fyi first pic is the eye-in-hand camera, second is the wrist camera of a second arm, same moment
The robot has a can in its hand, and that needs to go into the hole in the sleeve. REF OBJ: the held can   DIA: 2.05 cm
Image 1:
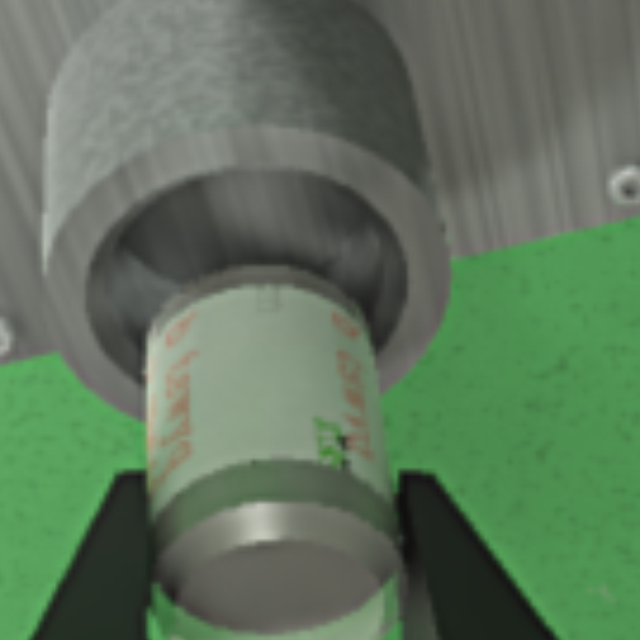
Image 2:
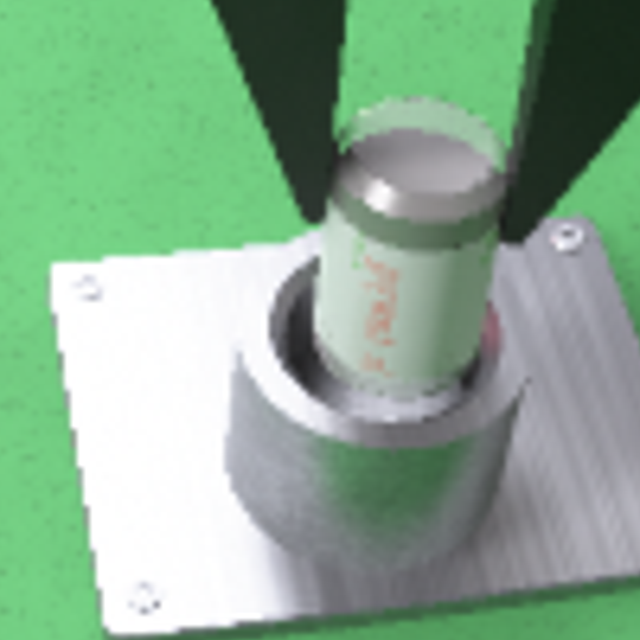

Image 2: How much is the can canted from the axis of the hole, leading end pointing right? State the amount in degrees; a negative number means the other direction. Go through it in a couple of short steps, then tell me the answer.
Leading end at (394, 346)
30 mm back along its center line: (421, 167)
If it were straight, that would be at (424, 175)
The difference has a component of 4.9 px left
At about 8.78 px/mm, that's 4.9 / 8.78 = 0.6 mm
Its tail end leans asin(0.6 / 30) = 1° that way, so its leading end points right
So: 1

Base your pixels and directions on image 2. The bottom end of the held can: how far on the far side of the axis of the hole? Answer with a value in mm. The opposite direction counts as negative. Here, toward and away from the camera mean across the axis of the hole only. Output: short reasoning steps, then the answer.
Image 2: leading end at (394, 346), hole at (386, 330)
Image 1: leading end at (257, 340), hole at (246, 295)
Let g be the gap along the axis, d the offset away from image 2's camera, and s the offset to the right in image 2
s ≈ 1.3 mm
In image 2 it looks -1.8 mm out along the axis: 0.66 g + 0.75 d = -1.8
In image 1 it looks 4.2 mm out along the axis: 0.65 g - 0.75 d + 0.14 s = 4.2
Solving: g = 1.7 mm, d = -3.9 mm
So: -3.9

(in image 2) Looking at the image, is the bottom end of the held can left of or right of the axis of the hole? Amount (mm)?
1.3 mm right

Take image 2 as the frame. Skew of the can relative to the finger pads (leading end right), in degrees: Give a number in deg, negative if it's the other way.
0

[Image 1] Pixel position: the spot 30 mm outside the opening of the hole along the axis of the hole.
(269, 541)

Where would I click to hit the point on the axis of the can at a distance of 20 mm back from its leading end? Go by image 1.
(269, 492)

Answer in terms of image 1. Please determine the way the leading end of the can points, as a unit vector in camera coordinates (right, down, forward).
[0.00, -0.67, 0.74]

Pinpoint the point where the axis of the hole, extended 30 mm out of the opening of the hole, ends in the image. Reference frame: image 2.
(415, 160)

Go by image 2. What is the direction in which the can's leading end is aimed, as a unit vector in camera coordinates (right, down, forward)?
[0.05, 0.75, 0.66]

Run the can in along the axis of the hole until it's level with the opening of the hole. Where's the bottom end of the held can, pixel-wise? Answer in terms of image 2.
(392, 355)

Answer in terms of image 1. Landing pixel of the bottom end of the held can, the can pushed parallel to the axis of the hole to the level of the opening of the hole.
(255, 328)

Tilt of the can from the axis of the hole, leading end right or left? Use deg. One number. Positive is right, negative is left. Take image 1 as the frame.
1
